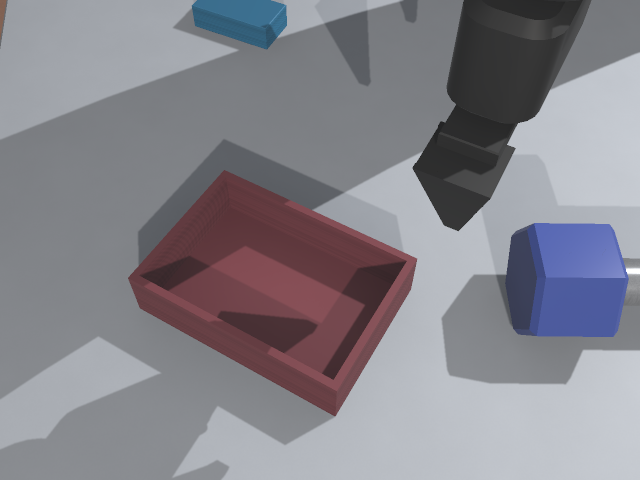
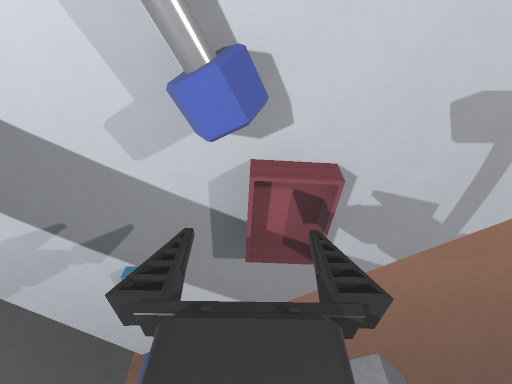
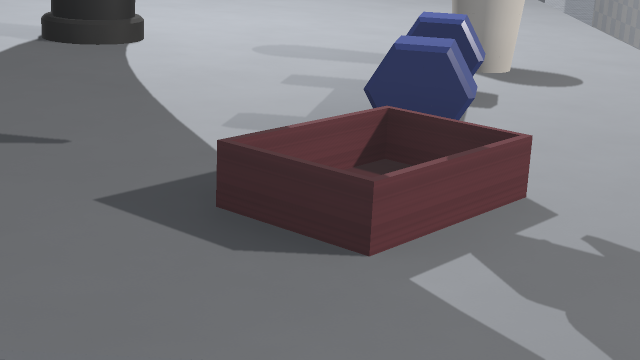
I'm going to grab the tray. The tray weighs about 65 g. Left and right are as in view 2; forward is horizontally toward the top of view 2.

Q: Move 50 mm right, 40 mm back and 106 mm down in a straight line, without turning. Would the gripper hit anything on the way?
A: Yes
